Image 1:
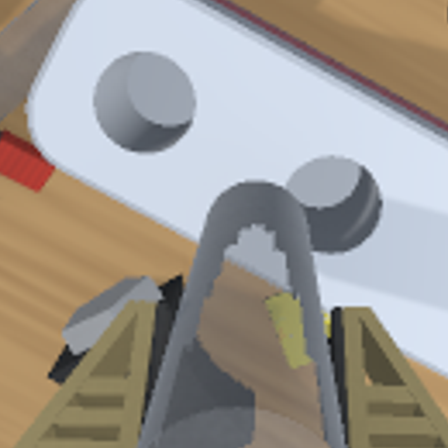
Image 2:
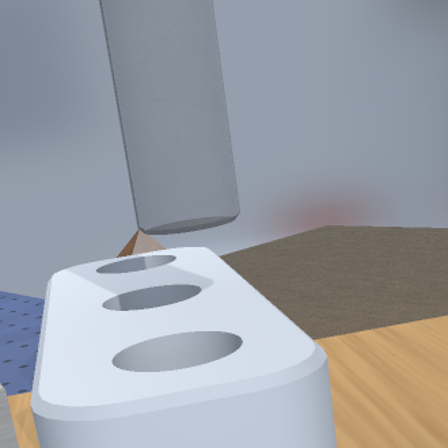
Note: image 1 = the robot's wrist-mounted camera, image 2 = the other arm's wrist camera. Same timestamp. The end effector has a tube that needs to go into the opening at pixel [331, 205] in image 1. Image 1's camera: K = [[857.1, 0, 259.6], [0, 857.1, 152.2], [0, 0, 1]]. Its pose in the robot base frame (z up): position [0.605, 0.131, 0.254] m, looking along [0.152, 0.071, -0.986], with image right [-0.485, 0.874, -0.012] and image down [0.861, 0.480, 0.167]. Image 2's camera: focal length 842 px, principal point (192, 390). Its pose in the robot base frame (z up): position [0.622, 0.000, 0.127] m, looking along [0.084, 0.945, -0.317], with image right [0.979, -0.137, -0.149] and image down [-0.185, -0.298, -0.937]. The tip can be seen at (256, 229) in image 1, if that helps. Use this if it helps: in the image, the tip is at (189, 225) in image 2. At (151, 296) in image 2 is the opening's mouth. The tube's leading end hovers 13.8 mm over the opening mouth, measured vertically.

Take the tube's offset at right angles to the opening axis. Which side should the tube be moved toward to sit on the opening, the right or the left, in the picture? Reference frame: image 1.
right

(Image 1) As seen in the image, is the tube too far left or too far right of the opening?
Too far left

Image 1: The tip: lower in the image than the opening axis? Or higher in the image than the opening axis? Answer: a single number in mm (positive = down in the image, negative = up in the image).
1

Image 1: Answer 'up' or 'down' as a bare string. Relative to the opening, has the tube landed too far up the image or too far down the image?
down
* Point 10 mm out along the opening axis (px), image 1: (335, 218)
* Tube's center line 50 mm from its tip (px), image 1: (249, 336)
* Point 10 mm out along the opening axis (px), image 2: (143, 245)
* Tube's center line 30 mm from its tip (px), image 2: (162, 41)
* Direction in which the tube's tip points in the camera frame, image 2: [0.15, 0.94, 0.32]
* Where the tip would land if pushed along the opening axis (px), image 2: (201, 301)
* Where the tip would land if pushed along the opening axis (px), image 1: (257, 211)

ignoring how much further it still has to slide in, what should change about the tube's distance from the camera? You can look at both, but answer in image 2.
make it farther

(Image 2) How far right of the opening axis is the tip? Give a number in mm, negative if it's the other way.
9
